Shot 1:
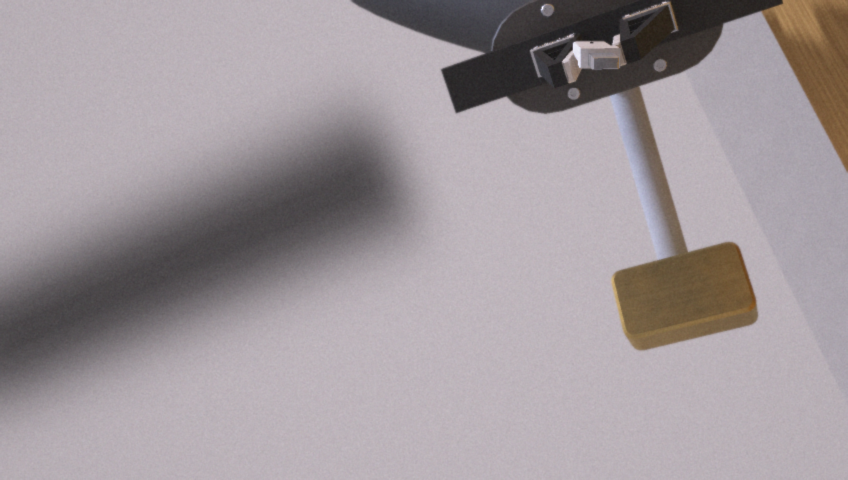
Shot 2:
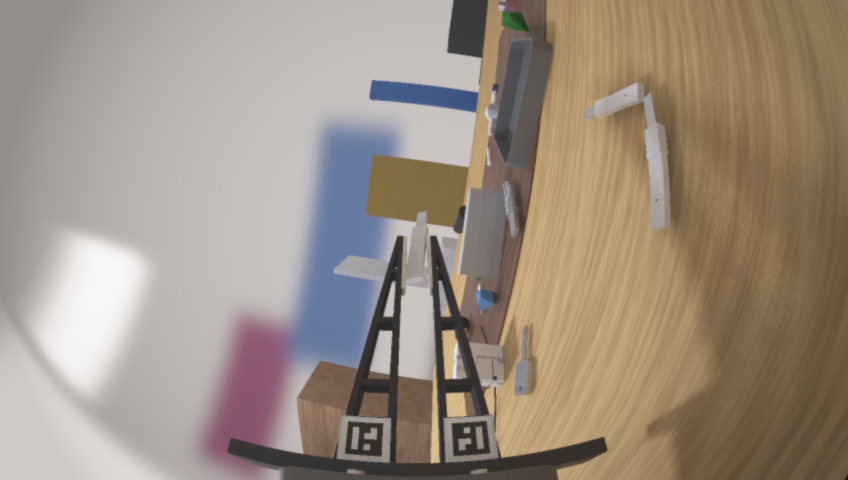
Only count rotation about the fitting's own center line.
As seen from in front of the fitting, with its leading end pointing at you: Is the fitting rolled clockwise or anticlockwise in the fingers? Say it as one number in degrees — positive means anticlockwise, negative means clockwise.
-19
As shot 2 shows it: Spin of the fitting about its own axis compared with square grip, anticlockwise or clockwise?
Anticlockwise
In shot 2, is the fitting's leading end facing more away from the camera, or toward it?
Away
